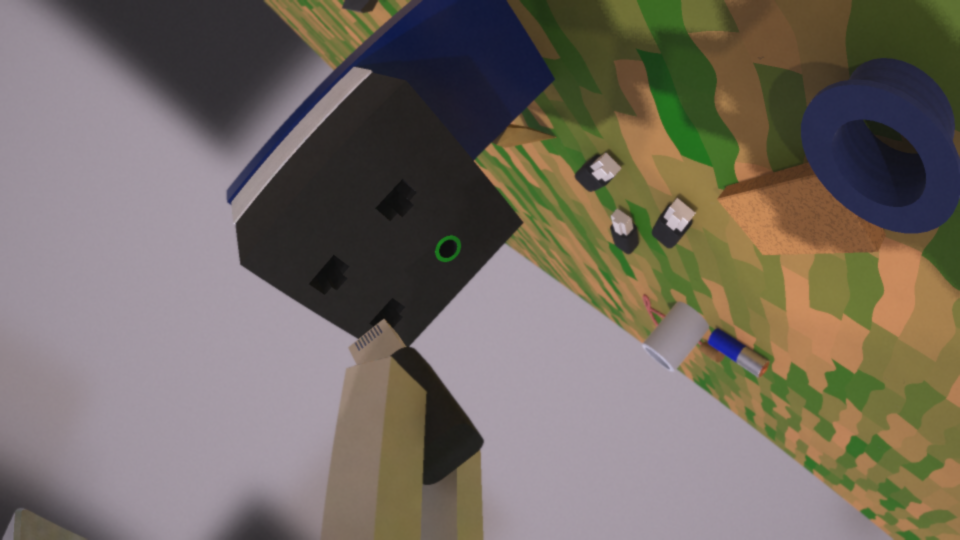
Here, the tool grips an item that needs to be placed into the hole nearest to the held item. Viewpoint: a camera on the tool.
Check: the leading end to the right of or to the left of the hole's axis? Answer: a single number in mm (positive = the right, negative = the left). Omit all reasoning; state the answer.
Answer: +2.0
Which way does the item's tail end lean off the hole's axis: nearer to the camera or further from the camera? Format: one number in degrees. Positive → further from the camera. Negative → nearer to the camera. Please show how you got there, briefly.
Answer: If it were straight, the item would be seen about 41° from end-on
It's seen about 41° from end-on
Its tail end leans 41 - 41 = 0°
Final answer: 0
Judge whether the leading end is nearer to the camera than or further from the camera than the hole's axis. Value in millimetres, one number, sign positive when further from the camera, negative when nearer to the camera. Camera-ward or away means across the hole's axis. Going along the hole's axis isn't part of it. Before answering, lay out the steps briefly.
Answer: Leading end at (372, 339), hole at (329, 275)
Gap along the axis ≈ 30.8 mm
Pushed straight in, it lands at (339, 281)
Its miss has a component of 10.9 px further from the camera
Scale that way ≈ 2.8 px/mm
Offset = 10.9 / 2.8 = 3.9 mm
Final answer: +3.9
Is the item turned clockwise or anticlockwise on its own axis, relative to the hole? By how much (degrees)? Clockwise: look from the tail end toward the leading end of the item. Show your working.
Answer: Across its leading end, its midline runs from (355, 353) to (390, 325)
Matched to the hole, that would run from (358, 356) to (387, 323)
So it's rolled about 12° clockwise
Final answer: clockwise, 12°
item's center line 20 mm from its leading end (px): (403, 391)
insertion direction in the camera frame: [-0.52, -0.45, 0.73]
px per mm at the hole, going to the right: 3.3
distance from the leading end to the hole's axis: 4.4 mm
